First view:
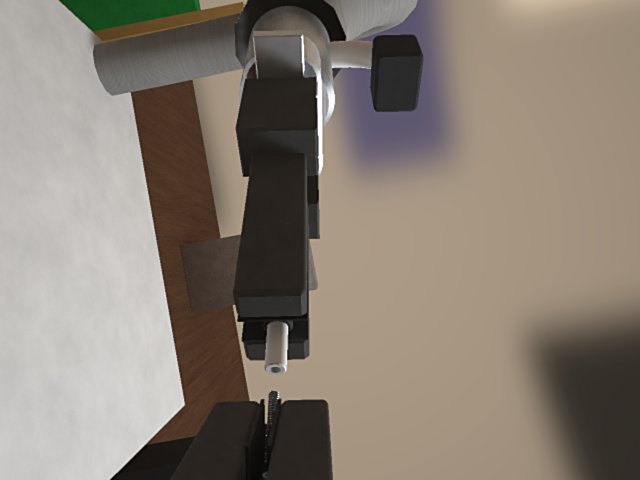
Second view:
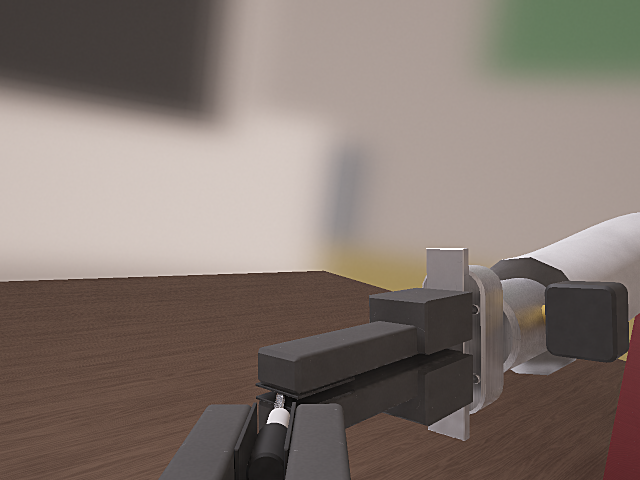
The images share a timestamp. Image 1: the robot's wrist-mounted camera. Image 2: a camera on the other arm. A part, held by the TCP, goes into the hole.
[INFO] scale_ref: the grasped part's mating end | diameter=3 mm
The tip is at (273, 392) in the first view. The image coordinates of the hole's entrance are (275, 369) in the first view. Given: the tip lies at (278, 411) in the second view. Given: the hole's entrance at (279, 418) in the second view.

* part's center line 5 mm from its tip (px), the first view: (273, 409)
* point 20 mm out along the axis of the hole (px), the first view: (272, 437)
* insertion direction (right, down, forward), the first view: [-0.02, -0.69, 0.72]
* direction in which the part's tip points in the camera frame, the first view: [-0.02, -0.71, 0.70]
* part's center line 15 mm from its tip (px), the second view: (280, 395)
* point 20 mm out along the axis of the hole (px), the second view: (285, 395)
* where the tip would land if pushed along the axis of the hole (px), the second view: (276, 419)
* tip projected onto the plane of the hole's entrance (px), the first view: (274, 371)

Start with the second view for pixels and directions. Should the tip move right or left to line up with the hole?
right

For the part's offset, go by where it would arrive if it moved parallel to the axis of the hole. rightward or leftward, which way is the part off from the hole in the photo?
leftward
